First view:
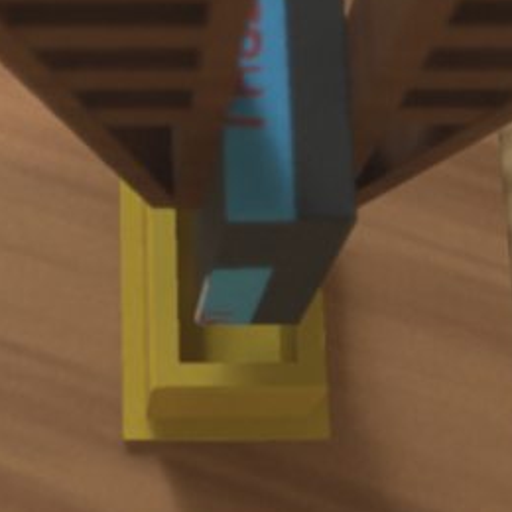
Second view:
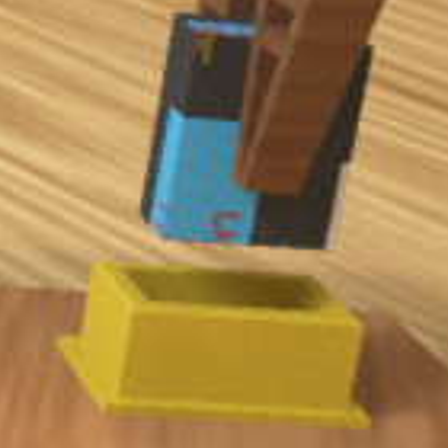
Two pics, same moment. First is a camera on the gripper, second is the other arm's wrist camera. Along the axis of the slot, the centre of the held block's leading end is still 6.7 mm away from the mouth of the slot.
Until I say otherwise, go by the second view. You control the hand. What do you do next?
It's lined up and straight, so push it straight in.
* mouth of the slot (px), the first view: [233, 241]
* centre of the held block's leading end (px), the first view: [242, 209]
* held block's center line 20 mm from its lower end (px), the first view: [278, 98]
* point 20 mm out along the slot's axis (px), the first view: [264, 145]
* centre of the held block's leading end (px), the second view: [234, 233]
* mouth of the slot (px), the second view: [226, 290]
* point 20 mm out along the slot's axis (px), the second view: [259, 119]
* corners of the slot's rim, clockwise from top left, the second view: [120, 267], [301, 280], [335, 313], [148, 300]
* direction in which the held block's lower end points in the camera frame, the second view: [-0.11, 0.96, 0.26]
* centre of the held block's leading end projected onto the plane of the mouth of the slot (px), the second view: [223, 290]
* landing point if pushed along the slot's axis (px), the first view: [233, 237]
